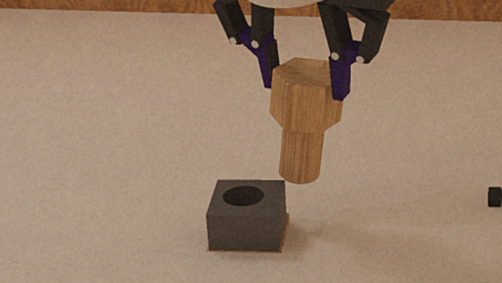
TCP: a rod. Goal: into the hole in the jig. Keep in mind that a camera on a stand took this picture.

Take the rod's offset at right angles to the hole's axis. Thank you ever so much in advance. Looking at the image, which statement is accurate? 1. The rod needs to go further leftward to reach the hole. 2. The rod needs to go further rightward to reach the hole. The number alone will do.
1
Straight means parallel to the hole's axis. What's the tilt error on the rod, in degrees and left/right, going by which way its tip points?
6° left
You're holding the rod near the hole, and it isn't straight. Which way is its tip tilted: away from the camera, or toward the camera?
away
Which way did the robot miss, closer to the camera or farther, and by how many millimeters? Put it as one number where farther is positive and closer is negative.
+20.5 mm
